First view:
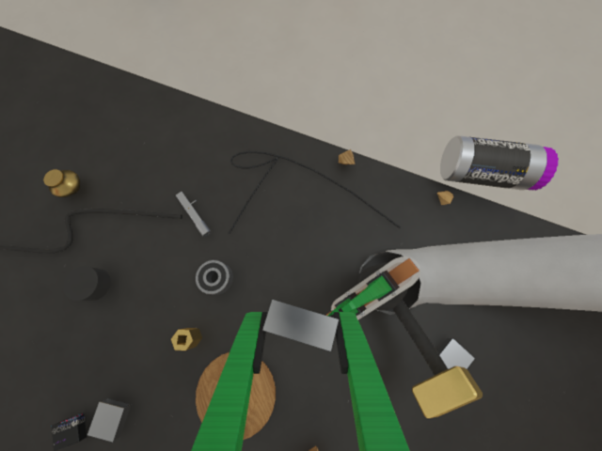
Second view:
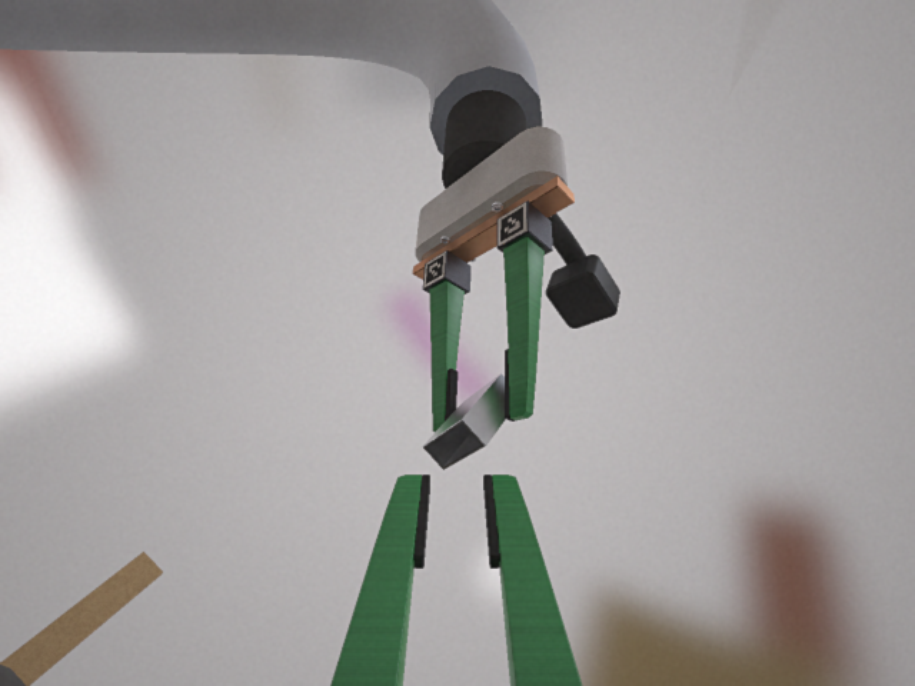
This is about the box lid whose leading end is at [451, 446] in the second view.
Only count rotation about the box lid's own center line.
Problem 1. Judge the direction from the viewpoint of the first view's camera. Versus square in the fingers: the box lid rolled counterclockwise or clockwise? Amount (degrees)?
Clockwise, 16°

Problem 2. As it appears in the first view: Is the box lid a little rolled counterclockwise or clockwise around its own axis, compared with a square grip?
Clockwise
